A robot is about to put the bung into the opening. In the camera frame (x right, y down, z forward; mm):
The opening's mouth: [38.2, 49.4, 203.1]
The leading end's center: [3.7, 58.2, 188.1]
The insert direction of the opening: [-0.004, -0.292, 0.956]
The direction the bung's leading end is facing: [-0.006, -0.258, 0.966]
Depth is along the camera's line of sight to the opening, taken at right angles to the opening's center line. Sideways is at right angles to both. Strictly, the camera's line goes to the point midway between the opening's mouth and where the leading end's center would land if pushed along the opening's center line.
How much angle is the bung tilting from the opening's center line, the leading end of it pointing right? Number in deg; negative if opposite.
0

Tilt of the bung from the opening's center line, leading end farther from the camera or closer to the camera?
Farther

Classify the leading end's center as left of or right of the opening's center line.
Left
